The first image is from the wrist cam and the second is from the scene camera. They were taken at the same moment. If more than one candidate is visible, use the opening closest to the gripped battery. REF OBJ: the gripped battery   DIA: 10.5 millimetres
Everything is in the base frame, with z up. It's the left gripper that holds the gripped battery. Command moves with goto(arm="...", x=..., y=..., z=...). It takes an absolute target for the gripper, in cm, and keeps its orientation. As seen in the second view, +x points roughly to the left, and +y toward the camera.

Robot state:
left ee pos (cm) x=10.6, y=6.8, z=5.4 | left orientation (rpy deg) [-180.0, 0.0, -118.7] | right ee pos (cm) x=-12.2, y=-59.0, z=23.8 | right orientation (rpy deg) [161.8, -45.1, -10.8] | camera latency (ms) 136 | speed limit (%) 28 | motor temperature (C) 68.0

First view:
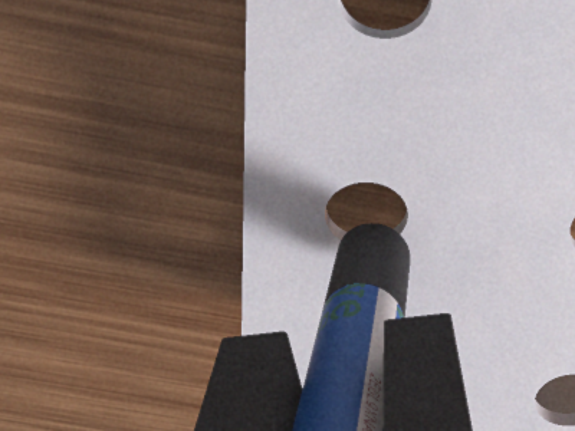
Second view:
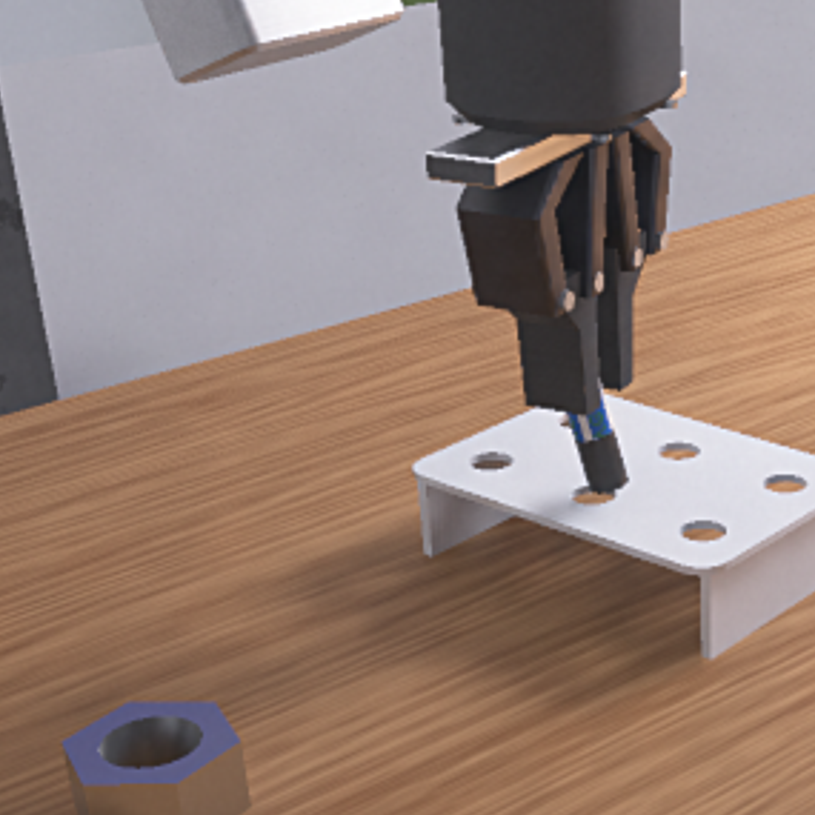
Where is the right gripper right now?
x=-12.2, y=-59.0, z=23.8
